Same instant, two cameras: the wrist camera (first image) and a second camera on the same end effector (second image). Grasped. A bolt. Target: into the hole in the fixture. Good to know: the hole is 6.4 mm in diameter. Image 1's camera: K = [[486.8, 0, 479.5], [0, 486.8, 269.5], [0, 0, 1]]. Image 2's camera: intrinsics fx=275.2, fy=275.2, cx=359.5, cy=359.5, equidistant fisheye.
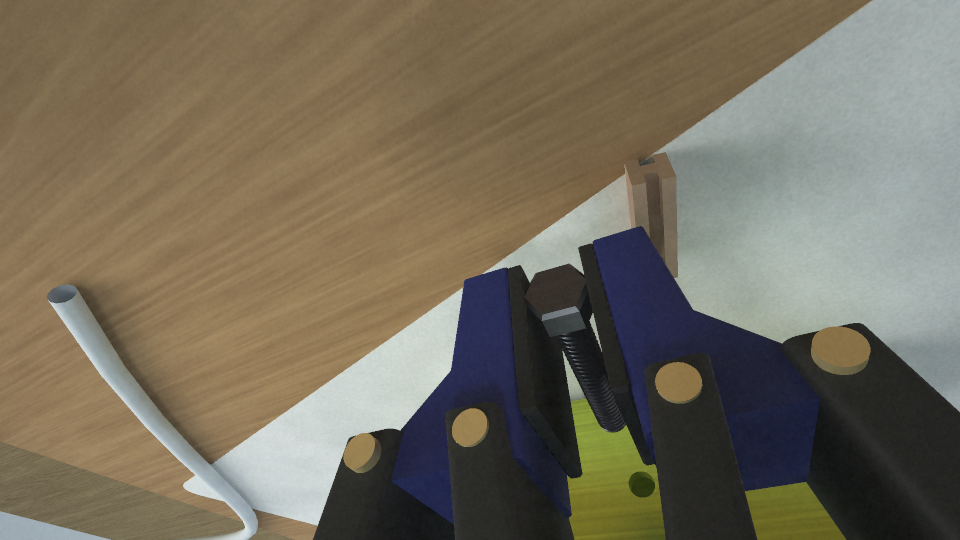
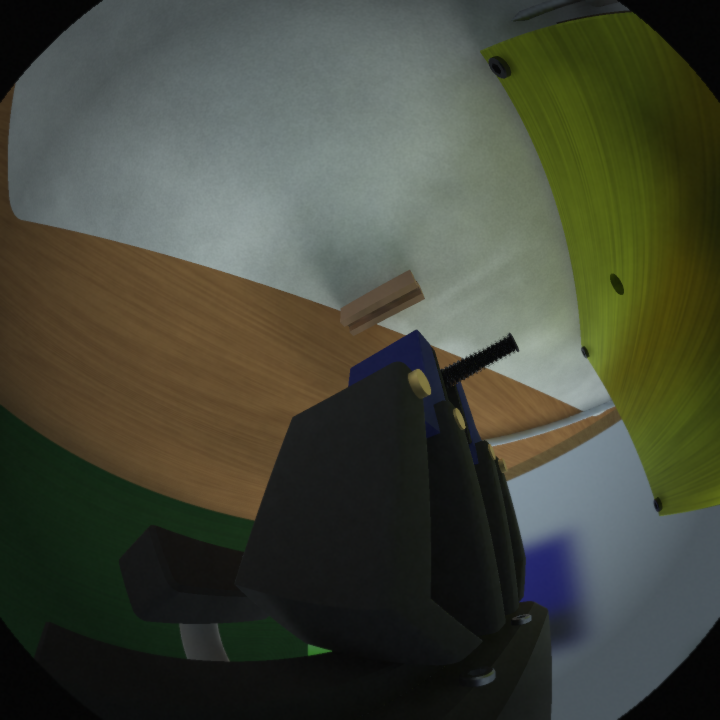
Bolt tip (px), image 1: (612, 419)
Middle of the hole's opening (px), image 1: (641, 484)
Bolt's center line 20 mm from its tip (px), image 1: (590, 370)
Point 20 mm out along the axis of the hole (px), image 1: (626, 452)
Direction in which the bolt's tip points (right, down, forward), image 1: [0.37, 0.64, 0.67]
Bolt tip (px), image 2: (514, 341)
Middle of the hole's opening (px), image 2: (616, 284)
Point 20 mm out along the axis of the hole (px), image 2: (562, 318)
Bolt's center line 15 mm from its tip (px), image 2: (466, 367)
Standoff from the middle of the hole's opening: 34.8 mm
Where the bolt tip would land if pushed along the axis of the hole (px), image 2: (614, 282)
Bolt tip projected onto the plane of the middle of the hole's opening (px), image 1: (640, 480)

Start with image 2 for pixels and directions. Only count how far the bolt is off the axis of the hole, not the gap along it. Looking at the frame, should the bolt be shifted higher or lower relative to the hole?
Lower

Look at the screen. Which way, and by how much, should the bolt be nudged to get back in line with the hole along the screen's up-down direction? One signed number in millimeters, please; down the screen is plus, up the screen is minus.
+0.8 mm

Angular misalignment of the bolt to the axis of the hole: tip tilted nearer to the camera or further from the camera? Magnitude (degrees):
Further, 0.6°

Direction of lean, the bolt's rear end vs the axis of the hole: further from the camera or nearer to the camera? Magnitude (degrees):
Nearer, 0.6°

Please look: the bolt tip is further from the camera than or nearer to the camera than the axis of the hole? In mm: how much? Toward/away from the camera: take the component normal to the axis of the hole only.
Further, 0.6 mm
